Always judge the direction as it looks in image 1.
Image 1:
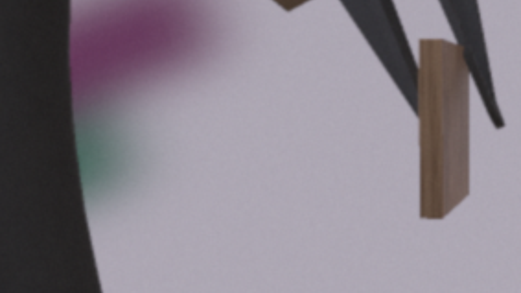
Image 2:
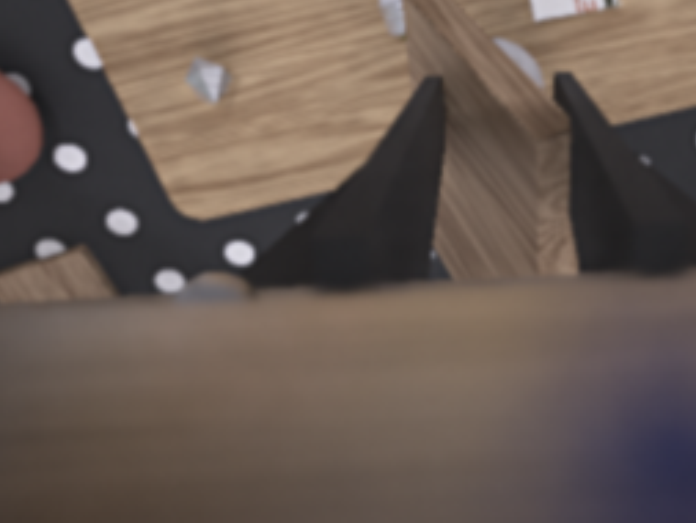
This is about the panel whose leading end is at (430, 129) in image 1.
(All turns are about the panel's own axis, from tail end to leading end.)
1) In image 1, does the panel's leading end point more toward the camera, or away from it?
Toward

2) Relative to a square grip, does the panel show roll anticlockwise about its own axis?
No

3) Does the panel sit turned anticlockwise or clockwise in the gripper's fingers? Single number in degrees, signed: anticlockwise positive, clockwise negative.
-25.0
